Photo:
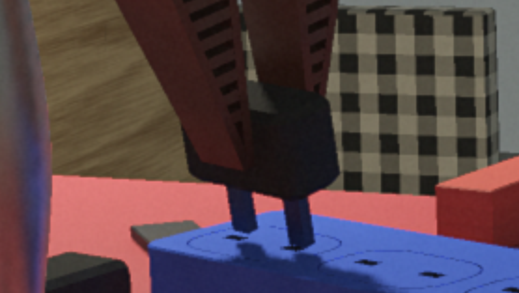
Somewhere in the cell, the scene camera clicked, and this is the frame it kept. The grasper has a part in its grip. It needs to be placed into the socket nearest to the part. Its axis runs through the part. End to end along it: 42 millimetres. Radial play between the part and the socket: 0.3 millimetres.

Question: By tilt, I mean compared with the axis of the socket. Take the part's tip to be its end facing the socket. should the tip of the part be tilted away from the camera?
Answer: no
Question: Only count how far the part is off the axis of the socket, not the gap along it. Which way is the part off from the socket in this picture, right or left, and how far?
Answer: Right, 3 mm
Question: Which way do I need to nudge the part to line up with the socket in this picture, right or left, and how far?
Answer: Left, 3 mm
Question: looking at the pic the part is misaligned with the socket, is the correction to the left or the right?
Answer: to the left
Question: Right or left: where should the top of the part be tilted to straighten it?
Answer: right
